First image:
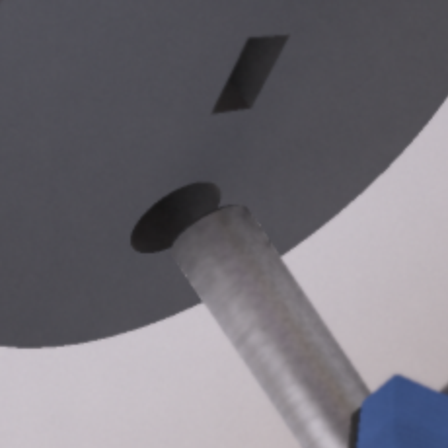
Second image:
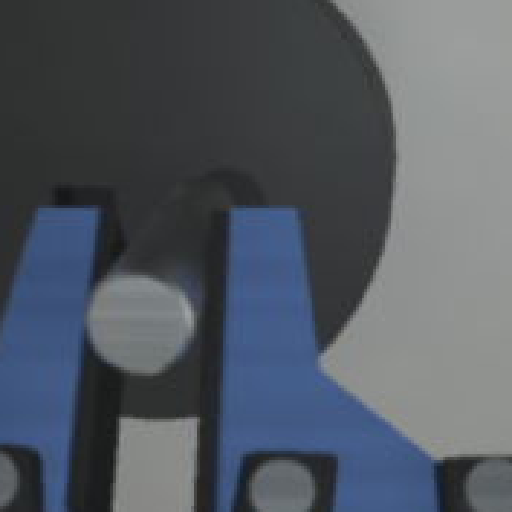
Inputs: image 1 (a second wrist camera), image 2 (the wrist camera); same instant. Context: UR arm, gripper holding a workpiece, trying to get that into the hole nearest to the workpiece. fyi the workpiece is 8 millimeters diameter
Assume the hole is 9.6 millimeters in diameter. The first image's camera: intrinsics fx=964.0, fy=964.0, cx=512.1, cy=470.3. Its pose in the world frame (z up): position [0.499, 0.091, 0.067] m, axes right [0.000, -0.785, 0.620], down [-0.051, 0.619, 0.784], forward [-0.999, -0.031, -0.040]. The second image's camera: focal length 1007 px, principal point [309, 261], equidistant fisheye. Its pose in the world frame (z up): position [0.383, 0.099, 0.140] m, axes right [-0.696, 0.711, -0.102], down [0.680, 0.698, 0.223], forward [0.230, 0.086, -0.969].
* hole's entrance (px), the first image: [176, 218]
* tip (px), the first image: [208, 228]
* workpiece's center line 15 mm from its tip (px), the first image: [301, 367]
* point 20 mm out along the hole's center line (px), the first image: [310, 388]
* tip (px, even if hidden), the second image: [201, 212]
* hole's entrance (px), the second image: [226, 208]
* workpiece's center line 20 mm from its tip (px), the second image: [178, 251]
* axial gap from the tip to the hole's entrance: 3 mm
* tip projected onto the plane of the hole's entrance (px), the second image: [206, 207]
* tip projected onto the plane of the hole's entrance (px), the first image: [186, 201]
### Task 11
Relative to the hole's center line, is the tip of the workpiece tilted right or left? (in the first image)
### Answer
right
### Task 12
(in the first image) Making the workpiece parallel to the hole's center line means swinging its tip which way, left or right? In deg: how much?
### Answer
4 degrees left
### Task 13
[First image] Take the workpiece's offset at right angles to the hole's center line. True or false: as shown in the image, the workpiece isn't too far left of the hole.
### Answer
True
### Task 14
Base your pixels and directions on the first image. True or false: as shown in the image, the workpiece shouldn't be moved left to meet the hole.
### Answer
False
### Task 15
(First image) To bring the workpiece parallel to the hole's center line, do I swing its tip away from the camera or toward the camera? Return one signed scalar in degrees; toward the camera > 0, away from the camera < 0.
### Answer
-4
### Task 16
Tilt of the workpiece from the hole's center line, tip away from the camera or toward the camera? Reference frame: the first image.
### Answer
toward
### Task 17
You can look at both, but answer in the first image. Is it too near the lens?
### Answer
Yes
